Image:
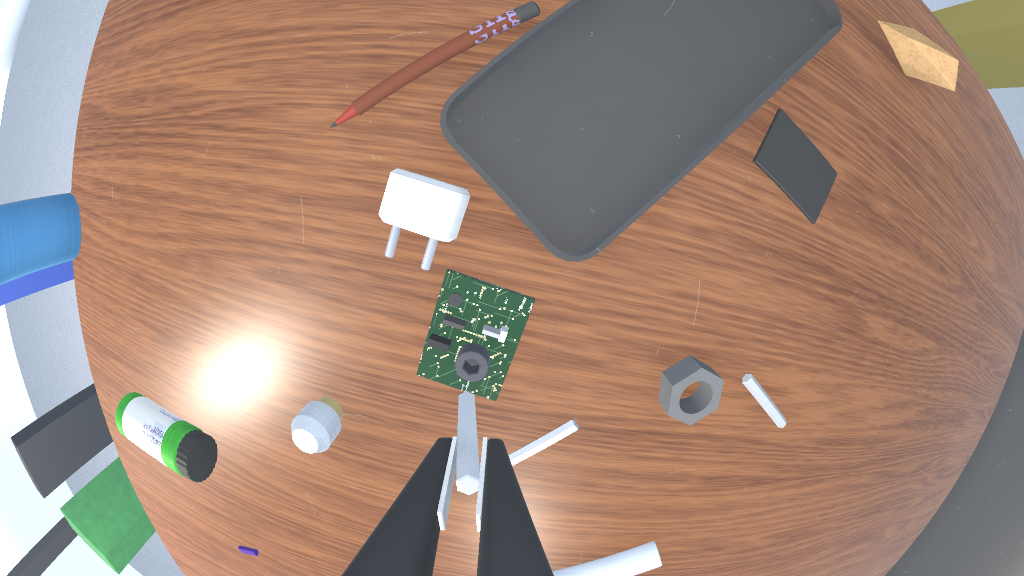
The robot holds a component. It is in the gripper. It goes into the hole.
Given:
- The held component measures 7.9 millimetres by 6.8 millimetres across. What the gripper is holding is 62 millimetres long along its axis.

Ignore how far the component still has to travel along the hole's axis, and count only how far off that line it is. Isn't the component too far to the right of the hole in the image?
Yes
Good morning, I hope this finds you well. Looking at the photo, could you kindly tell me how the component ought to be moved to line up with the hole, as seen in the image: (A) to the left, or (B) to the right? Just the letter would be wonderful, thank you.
A
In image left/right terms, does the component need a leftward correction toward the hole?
Yes
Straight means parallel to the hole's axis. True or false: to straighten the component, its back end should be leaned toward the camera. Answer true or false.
false
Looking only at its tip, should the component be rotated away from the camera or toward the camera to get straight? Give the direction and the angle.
Toward the camera, 8°
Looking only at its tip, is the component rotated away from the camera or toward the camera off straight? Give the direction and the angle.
Away from the camera, 8°
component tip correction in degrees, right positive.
6
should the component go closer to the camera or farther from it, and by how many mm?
closer to the camera, 2.4 mm
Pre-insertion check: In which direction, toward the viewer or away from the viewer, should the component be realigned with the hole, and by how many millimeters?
Toward the viewer, 2.4 mm
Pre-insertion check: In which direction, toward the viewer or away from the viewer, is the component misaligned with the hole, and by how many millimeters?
Away from the viewer, 2.4 mm
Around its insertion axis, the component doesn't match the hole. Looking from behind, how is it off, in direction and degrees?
Counter-clockwise by 19°
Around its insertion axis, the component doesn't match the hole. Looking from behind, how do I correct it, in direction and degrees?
Clockwise by 19°
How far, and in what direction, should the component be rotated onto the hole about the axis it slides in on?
19 degrees clockwise
